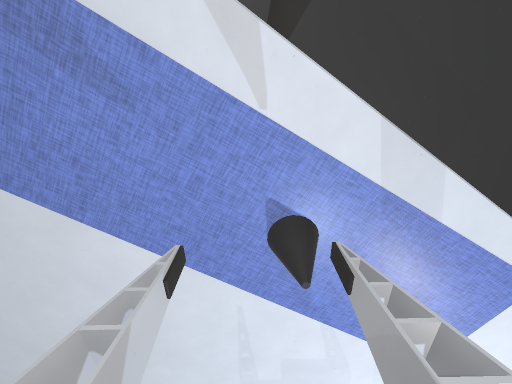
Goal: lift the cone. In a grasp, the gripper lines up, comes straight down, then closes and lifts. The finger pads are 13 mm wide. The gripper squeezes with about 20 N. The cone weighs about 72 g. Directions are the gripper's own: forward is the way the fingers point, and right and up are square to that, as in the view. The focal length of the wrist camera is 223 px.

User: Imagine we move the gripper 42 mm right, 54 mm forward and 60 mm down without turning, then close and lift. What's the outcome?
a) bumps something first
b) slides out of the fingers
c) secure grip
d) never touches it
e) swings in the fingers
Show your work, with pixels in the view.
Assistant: Open fingertips: (253, 266) and (349, 264)
Their height above the table: 49 mm
Way in: clear.
The fingers overlap it by 23 mm from their tips.
Width at the pads: 23 mm
Once gripped, the pads press on it about 20° from head-on.
Weight: about 72 g
Center of mass: (295, 248), 2 mm horizontally from the middle of where it's gripped
The pads can hold that.
Answer: c
